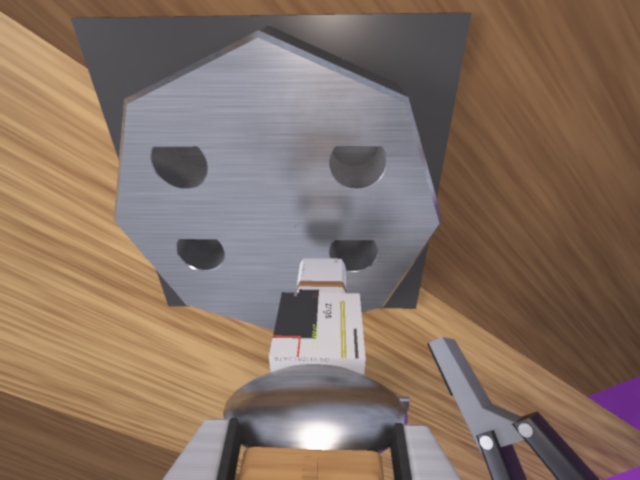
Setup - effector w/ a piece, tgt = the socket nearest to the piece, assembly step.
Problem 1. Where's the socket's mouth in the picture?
(353, 252)
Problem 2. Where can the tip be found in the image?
(322, 268)
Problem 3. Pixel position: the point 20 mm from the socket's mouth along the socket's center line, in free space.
(355, 282)
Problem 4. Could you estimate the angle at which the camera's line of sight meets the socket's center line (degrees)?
36 degrees
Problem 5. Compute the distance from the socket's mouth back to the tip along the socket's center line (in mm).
14.3 mm
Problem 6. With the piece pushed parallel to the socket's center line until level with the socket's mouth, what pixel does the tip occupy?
(323, 248)
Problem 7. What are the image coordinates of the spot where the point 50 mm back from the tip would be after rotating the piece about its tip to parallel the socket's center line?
(318, 376)
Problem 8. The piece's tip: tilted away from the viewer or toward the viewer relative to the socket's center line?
Away
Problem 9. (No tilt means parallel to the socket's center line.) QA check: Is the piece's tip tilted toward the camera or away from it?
The tip is tilted 3° away from the camera.
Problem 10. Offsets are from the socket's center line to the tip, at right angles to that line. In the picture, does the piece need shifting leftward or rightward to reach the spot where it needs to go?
It needs shifting rightward.
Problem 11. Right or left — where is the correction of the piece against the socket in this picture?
Right
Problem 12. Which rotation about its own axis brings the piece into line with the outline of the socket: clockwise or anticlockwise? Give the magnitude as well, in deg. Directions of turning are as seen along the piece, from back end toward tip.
0 degrees
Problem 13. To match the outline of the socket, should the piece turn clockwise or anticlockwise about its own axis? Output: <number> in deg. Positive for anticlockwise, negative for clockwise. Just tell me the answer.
0
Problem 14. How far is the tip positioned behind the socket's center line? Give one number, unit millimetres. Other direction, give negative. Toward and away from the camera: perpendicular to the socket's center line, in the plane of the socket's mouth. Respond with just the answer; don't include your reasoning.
-2.8
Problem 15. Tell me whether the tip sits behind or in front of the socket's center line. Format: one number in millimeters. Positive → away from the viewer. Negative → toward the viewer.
-2.8
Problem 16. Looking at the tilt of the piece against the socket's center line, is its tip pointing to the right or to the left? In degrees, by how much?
0 degrees
